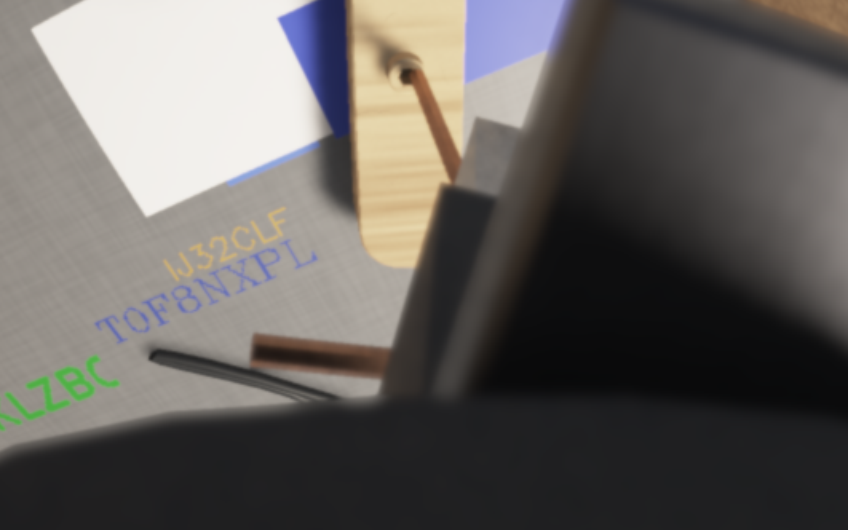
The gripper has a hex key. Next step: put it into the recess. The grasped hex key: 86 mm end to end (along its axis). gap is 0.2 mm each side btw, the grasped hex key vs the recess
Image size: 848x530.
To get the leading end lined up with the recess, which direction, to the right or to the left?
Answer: left
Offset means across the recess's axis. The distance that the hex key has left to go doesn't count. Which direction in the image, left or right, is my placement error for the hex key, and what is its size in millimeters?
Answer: Right, 1.8 mm
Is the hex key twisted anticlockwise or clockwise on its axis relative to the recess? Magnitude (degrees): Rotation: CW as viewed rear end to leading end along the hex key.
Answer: clockwise, 15 degrees
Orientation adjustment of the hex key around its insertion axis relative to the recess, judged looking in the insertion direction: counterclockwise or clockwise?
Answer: counterclockwise
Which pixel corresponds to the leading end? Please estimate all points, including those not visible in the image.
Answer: (417, 75)
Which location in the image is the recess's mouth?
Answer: (407, 77)
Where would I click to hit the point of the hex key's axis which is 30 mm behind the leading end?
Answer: (445, 145)
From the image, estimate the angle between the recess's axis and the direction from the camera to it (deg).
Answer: 24 degrees
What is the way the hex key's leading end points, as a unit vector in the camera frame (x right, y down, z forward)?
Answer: [-0.21, -0.47, 0.86]
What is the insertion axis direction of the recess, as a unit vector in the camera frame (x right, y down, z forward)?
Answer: [-0.21, -0.49, 0.85]
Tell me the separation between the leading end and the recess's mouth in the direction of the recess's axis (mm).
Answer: 0.2 mm
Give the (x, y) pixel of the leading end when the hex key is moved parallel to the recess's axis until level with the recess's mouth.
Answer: (417, 75)
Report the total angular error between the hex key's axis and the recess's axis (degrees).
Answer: 1 degree
